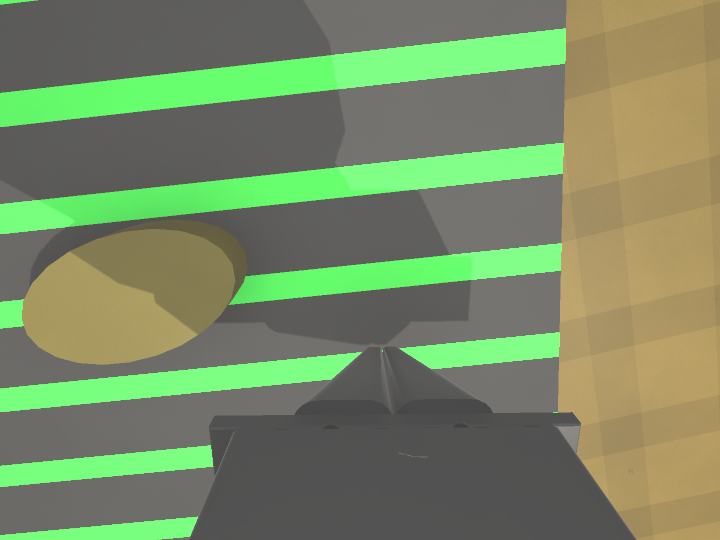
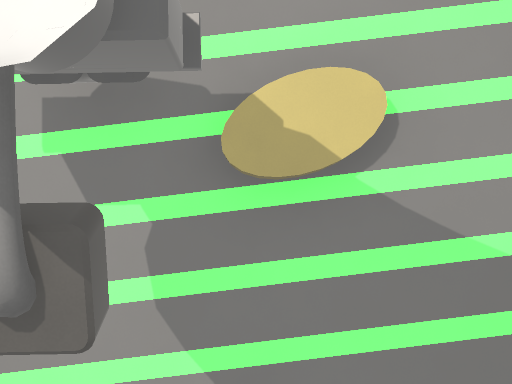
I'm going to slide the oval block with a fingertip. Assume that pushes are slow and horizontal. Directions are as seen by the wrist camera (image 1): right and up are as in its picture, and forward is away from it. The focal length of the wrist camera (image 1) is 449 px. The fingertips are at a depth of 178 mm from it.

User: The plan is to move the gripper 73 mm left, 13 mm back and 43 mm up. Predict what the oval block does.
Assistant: It slides, and turns counterclockwise by about 25° (seen from above).

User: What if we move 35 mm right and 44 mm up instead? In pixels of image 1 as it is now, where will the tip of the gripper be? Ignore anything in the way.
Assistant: (468, 247)

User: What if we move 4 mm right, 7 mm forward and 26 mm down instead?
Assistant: (392, 417)

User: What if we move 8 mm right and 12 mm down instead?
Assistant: (402, 387)

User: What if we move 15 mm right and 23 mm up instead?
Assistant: (419, 299)
